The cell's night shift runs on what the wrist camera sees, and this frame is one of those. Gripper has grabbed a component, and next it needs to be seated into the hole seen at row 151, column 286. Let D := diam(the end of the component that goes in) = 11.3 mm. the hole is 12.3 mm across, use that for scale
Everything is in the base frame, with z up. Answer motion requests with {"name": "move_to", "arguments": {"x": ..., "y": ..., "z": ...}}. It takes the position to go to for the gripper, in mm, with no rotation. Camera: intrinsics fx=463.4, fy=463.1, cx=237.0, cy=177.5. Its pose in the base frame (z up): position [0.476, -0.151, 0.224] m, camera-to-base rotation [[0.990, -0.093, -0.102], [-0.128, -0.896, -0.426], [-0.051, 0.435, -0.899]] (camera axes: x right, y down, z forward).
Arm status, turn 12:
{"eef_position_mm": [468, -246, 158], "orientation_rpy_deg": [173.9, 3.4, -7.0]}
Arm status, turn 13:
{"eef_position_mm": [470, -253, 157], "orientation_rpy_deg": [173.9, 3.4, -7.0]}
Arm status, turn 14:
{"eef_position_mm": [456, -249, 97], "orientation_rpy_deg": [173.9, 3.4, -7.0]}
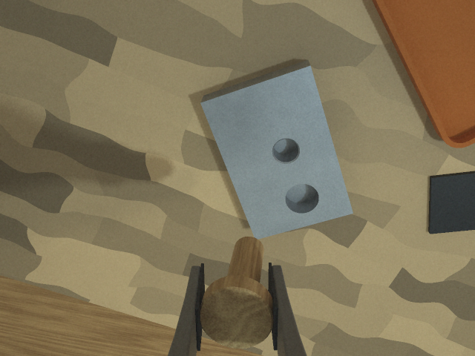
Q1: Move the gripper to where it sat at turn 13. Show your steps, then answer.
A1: Now at [456, -249, 97]
Move by [14, -4, 60]
x: 456 + 14 = 470
y: -249 - 4 = -253
z: 97 + 60 = 157
=> {"name": "move_to", "arguments": {"x": 470, "y": -253, "z": 157}}
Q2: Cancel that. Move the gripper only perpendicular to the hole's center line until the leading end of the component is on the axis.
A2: {"name": "move_to", "arguments": {"x": 474, "y": -238, "z": 97}}
